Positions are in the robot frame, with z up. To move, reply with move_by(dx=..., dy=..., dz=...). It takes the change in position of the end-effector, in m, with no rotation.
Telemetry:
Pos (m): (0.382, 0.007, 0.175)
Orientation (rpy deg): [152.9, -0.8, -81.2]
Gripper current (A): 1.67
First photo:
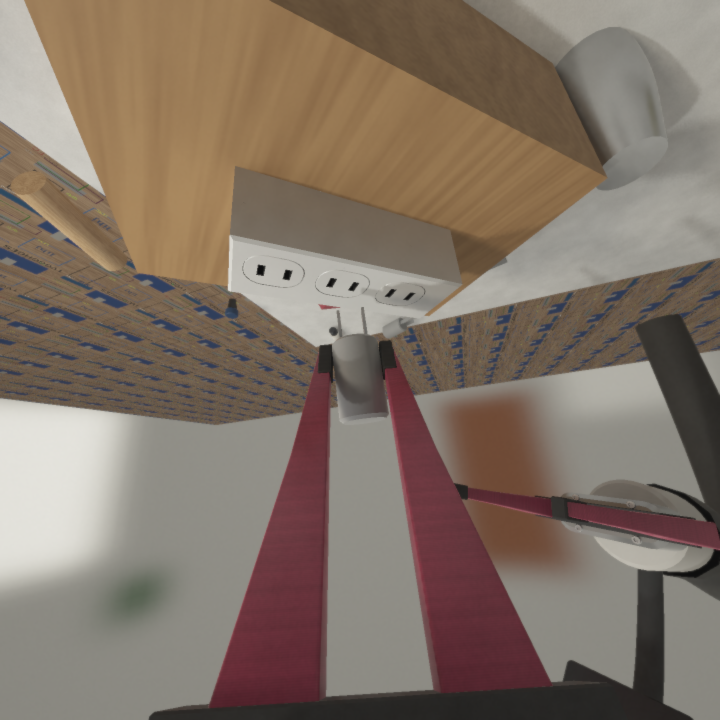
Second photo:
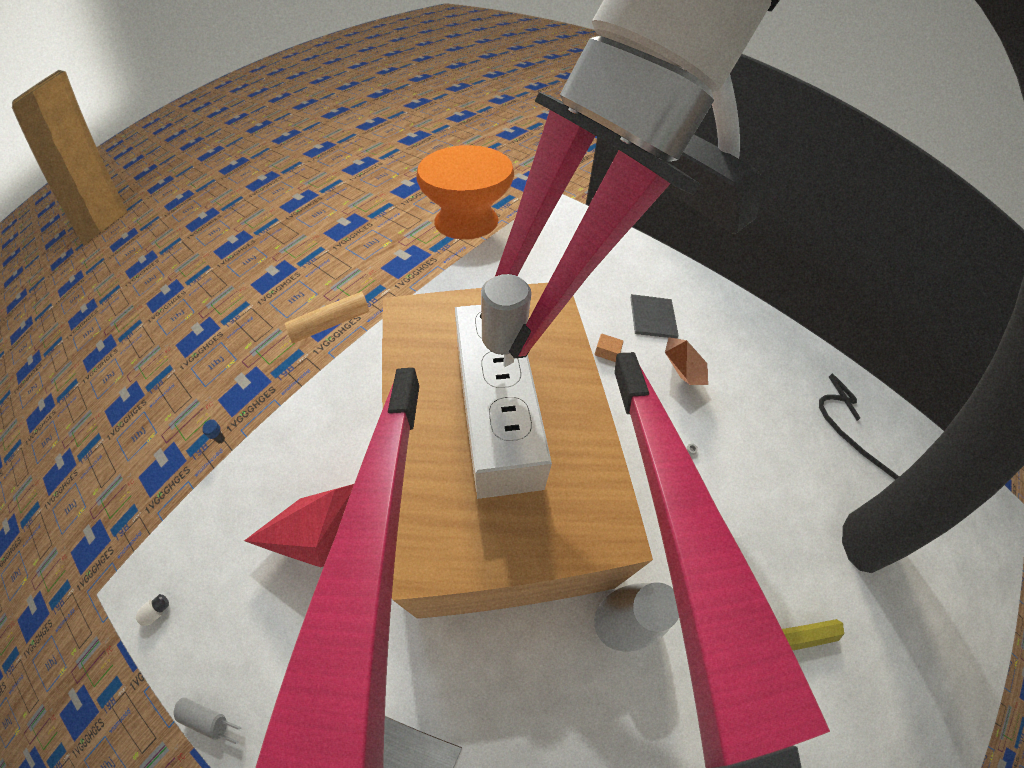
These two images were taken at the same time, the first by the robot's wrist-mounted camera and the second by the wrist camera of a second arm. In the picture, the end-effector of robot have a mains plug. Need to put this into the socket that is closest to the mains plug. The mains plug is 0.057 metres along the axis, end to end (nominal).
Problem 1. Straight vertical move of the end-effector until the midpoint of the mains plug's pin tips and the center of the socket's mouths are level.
move_by(dx=0.000, dy=0.000, dz=-0.016)
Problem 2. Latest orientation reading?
[152.9, -0.8, -81.2]
